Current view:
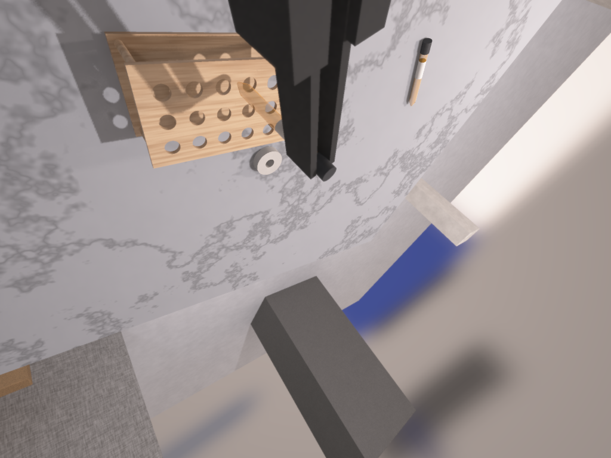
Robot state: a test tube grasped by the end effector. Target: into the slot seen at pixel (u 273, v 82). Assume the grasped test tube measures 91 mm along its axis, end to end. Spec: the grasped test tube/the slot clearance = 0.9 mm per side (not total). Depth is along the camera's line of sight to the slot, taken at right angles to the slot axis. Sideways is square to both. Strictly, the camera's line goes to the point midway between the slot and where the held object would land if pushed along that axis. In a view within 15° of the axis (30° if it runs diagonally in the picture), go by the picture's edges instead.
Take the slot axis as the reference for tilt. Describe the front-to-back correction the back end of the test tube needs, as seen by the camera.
Leaning toward the camera
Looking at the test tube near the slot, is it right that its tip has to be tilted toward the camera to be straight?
No
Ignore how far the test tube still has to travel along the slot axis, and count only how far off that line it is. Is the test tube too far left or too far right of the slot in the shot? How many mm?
Left, 17.5 mm
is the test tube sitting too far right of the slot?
no
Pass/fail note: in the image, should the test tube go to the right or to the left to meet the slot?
To the right
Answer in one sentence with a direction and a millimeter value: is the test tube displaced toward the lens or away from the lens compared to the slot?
It is displaced 27.6 mm toward the lens.
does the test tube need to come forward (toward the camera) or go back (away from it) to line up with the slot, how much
back, 27.6 mm
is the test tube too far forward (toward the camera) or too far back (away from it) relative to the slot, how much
too far forward, 27.6 mm
